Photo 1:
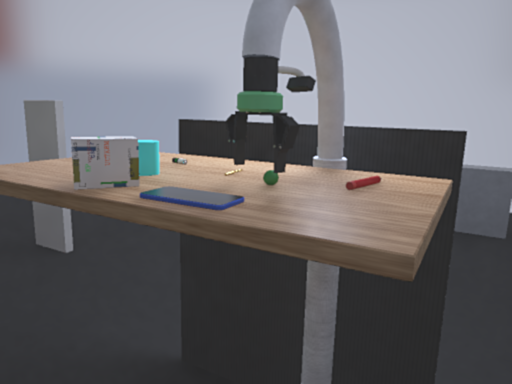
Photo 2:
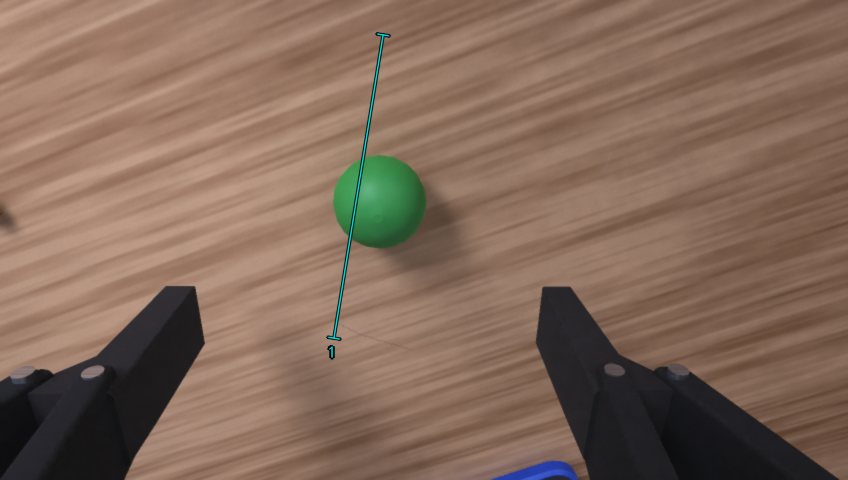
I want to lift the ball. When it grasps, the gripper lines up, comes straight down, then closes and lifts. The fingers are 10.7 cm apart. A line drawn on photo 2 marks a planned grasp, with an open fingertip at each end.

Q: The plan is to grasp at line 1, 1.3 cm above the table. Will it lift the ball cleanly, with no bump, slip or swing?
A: Yes
